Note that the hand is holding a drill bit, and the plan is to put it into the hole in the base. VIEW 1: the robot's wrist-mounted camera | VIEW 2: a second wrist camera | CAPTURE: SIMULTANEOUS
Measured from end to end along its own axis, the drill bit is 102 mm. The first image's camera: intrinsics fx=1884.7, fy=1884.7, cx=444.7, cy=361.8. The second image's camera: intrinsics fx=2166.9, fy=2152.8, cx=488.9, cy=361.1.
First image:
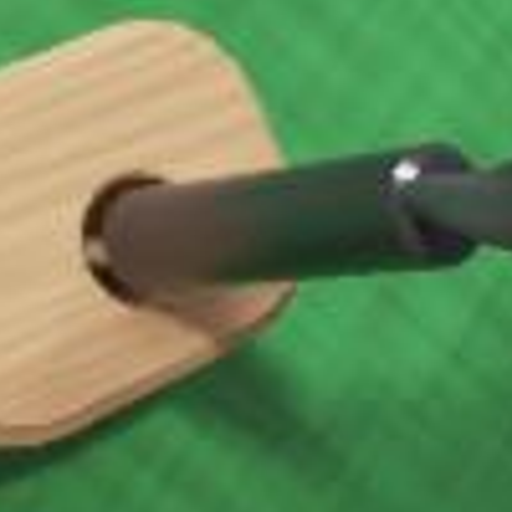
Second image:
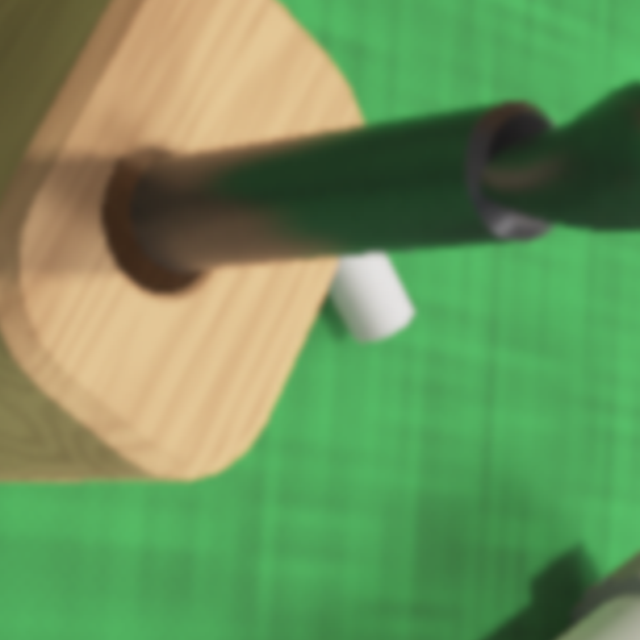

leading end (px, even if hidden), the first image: (142, 241)
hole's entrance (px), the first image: (146, 241)
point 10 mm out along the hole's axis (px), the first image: (188, 228)
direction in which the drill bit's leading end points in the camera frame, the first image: [-0.65, 0.02, 0.76]
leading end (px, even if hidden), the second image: (174, 213)
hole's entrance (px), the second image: (164, 220)
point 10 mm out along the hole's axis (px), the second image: (243, 209)
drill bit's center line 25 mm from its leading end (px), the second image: (349, 192)
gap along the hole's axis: 0.8 mm
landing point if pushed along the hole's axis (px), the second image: (168, 214)
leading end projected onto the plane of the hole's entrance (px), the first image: (139, 242)
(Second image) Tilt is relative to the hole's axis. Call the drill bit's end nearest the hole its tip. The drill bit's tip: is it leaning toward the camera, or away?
away
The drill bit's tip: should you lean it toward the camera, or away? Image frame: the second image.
toward
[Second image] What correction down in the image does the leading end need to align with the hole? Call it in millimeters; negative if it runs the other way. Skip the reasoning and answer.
+0.4
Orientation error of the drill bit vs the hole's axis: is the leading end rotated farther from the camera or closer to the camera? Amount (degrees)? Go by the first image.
7.2° closer
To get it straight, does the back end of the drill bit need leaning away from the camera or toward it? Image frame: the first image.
Toward the camera
